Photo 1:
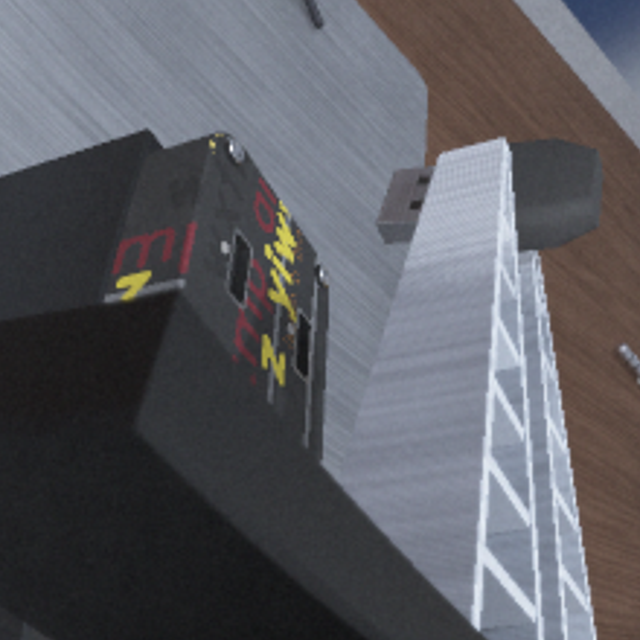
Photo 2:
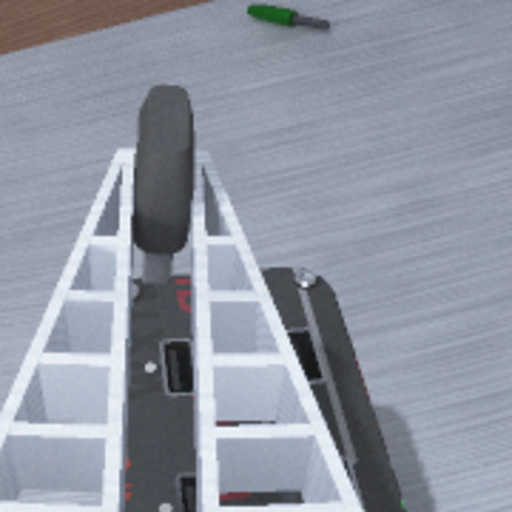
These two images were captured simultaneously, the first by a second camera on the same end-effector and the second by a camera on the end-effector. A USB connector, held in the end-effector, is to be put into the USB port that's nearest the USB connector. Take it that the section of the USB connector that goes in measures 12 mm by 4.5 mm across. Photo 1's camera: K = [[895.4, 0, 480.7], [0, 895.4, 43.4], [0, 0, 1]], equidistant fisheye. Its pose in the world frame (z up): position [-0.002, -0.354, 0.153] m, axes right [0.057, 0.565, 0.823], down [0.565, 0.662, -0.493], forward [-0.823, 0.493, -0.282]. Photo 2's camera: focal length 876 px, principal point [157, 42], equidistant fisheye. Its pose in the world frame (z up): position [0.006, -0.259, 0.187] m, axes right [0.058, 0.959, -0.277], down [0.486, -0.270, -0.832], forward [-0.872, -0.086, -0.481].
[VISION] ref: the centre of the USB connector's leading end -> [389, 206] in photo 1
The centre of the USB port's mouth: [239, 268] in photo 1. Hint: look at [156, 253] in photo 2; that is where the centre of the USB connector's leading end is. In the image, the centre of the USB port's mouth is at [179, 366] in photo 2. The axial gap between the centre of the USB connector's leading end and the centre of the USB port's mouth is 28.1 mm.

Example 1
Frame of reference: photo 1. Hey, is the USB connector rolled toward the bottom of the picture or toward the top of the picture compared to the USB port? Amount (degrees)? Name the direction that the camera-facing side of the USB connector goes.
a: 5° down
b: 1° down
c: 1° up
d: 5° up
d
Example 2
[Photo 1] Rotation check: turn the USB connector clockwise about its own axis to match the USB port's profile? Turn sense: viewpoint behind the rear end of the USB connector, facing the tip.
no
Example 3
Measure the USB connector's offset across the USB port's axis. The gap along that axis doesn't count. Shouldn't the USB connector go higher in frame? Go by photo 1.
No
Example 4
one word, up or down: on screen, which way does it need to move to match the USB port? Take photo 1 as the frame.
down
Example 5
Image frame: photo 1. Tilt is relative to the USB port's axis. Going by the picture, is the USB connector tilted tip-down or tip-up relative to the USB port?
tip-up
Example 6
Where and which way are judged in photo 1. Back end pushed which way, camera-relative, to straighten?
Away from the camera.
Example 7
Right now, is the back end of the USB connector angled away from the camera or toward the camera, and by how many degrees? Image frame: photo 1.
Toward the camera, 7 degrees
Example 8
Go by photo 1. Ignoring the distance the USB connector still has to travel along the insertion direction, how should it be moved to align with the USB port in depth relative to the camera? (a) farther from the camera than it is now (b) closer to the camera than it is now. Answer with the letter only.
a
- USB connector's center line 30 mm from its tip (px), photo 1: [585, 188]
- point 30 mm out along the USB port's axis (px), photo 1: [410, 223]
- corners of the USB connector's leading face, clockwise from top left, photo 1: [393, 168], [403, 190], [384, 245], [374, 223]
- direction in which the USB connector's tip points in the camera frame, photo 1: [-0.95, 0.13, 0.28]
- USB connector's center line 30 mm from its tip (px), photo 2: [167, 126]
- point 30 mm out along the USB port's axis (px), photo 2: [181, 246]
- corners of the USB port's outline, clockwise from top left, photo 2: [162, 342], [189, 340], [196, 391], [169, 393]
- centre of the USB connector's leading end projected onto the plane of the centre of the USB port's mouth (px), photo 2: [157, 364]
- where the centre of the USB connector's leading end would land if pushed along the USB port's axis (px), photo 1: [228, 249]
